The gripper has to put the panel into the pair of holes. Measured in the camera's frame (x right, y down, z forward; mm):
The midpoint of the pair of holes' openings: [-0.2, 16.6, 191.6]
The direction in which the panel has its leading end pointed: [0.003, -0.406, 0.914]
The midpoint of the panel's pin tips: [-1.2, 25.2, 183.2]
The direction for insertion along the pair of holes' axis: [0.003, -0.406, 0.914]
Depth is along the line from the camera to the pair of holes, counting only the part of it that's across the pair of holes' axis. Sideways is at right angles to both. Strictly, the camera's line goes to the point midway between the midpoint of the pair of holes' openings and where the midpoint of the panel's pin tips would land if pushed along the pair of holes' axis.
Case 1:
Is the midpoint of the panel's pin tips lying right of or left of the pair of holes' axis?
Left
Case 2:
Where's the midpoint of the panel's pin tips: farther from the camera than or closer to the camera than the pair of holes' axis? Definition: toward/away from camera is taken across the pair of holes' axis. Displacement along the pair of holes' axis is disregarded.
Farther
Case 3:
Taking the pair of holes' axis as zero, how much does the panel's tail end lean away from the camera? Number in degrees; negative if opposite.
0
